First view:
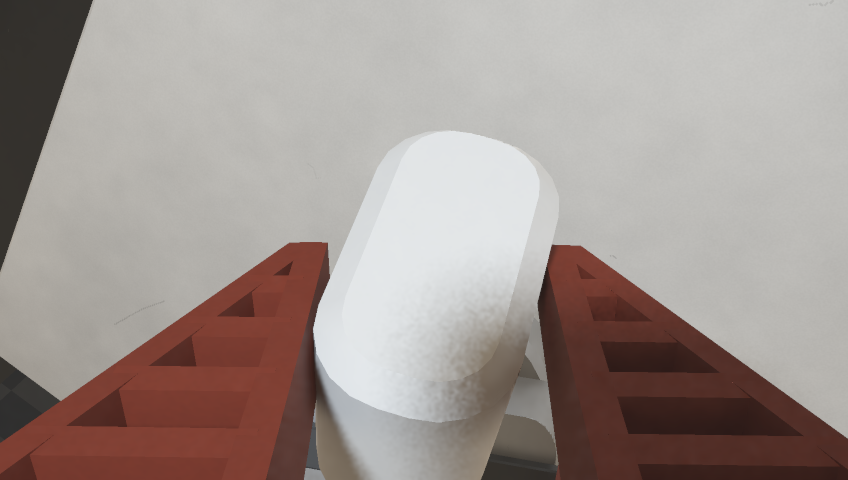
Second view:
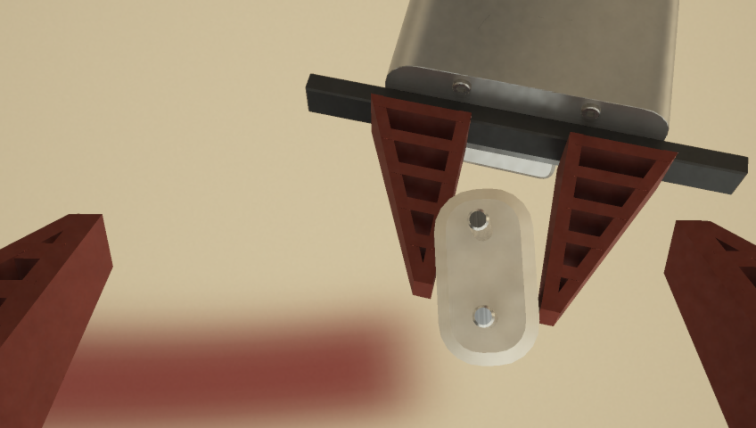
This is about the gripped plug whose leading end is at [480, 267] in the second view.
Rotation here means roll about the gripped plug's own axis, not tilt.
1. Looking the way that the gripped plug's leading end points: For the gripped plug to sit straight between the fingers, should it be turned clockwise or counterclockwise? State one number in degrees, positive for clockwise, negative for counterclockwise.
-15
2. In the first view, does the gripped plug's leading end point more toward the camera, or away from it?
Away
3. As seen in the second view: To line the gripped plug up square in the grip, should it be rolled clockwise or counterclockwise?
Clockwise
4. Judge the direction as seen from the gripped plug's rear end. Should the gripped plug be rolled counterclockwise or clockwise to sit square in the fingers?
Counterclockwise
